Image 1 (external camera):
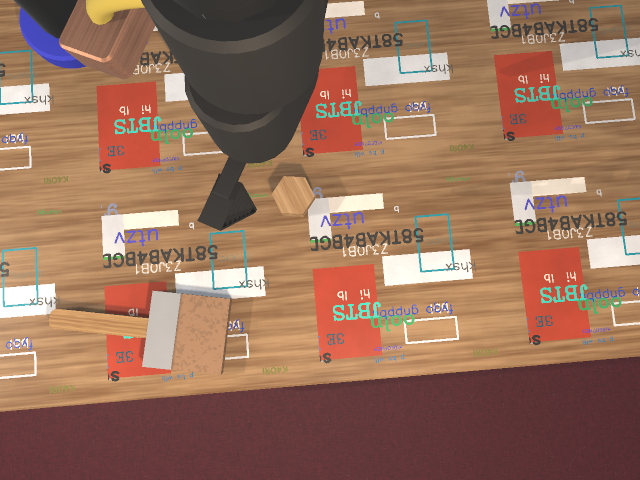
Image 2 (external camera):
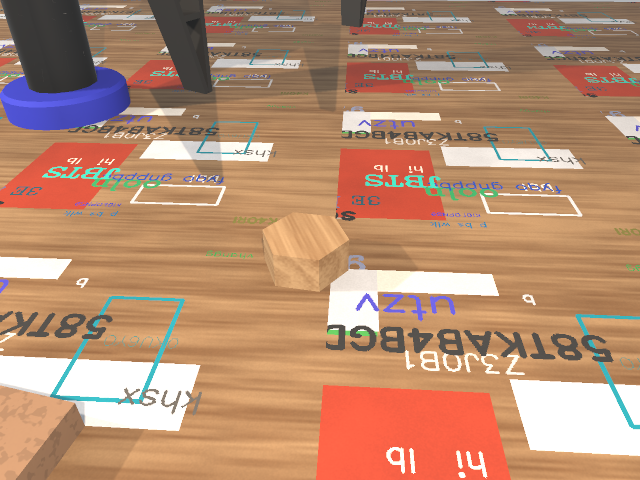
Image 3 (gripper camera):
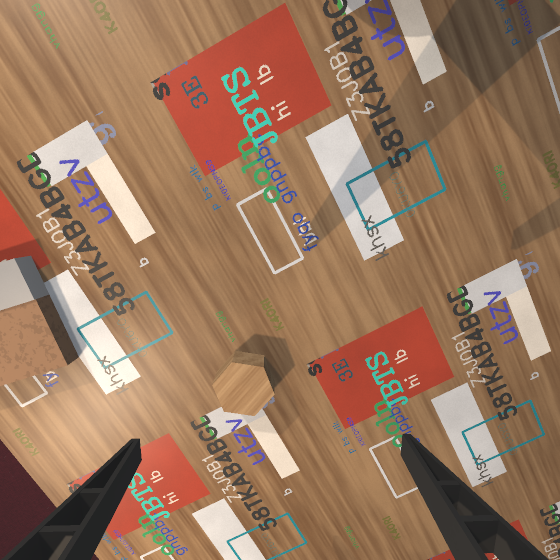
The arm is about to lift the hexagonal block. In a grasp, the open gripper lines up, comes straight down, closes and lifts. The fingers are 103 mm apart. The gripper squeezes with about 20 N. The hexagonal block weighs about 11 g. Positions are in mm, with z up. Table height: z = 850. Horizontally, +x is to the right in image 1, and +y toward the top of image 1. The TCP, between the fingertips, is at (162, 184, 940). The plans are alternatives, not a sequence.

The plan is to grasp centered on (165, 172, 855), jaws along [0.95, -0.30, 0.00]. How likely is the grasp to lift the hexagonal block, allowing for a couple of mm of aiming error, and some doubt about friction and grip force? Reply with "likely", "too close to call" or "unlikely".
too close to call

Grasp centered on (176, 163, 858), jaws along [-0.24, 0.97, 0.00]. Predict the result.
It's held firmly, and lifts cleanly.

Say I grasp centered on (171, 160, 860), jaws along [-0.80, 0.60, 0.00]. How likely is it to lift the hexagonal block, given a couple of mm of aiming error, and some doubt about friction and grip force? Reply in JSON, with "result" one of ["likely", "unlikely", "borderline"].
{"result": "likely"}

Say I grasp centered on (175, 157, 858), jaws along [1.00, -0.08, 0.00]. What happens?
It's held firmly, and lifts cleanly.

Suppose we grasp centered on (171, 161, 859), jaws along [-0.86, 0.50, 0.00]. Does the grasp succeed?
Yes

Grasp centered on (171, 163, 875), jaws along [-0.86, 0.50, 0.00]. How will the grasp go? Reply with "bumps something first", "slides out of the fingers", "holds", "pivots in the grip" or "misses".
misses

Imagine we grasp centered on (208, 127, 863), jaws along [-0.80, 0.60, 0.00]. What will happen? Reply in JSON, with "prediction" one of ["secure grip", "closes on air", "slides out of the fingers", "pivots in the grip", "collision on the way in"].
{"prediction": "collision on the way in"}

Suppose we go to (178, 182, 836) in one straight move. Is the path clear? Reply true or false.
false

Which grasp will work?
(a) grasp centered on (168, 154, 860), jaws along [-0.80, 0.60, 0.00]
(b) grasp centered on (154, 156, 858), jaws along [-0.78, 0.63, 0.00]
(a)

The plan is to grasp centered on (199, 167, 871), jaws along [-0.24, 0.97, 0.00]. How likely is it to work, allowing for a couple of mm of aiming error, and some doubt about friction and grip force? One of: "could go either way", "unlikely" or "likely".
unlikely

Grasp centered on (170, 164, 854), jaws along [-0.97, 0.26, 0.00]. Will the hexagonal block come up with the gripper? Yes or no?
Yes
